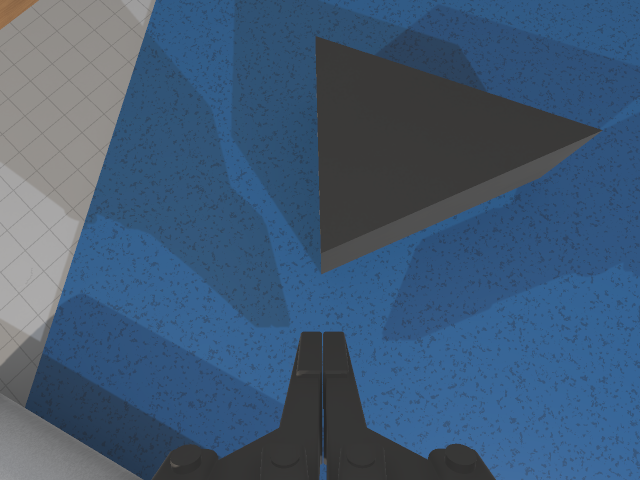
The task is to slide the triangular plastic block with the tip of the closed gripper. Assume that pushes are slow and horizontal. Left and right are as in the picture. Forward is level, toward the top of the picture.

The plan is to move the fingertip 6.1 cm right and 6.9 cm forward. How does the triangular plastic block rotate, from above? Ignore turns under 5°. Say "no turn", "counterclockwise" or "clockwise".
counterclockwise

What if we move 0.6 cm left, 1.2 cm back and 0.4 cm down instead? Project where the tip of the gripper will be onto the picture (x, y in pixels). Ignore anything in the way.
[300, 416]

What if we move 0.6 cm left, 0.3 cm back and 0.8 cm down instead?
[303, 380]

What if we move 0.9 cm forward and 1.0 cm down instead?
[322, 337]
